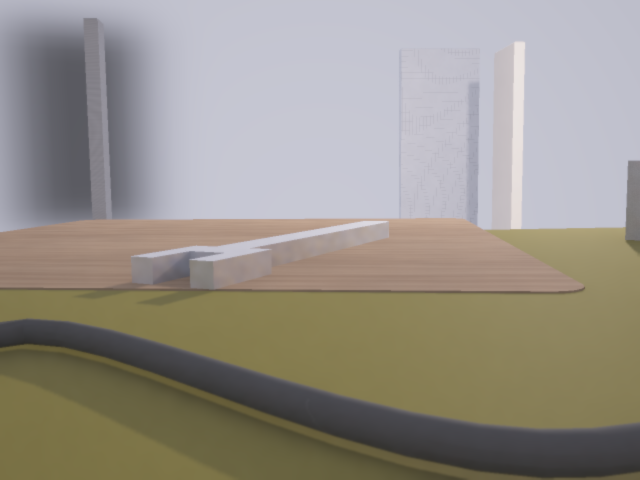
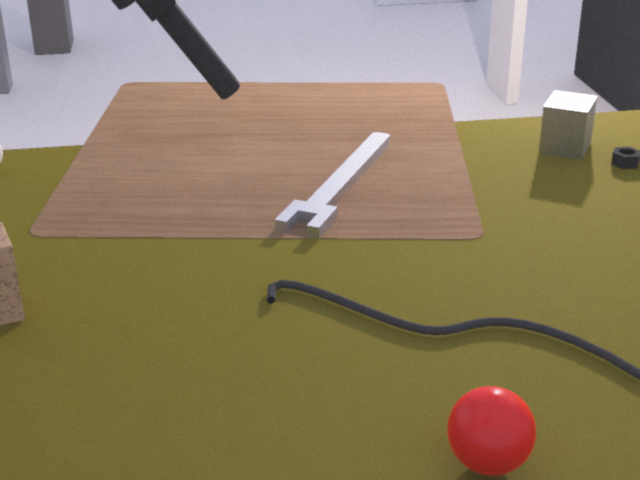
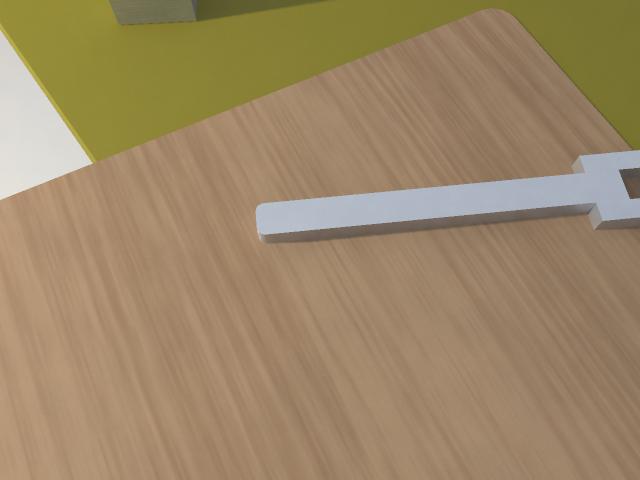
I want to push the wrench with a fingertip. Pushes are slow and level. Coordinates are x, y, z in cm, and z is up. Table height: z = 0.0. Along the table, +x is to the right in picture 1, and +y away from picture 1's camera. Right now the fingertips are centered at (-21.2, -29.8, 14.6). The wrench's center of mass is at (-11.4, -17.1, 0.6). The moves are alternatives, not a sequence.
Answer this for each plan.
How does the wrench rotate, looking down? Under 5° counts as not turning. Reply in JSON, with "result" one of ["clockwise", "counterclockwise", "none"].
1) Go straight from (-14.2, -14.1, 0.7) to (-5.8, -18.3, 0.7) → {"result": "clockwise"}
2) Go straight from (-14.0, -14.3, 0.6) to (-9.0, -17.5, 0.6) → {"result": "clockwise"}
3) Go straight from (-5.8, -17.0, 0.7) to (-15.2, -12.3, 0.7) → {"result": "counterclockwise"}
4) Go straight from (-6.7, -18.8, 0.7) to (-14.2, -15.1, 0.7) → {"result": "counterclockwise"}
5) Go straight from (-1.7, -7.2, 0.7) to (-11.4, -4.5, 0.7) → {"result": "counterclockwise"}
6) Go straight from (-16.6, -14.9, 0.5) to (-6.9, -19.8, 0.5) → {"result": "counterclockwise"}
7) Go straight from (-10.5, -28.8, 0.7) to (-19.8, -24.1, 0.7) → {"result": "clockwise"}
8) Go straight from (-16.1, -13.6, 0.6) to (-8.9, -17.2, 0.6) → {"result": "clockwise"}
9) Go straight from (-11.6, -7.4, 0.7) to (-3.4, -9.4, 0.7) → {"result": "clockwise"}
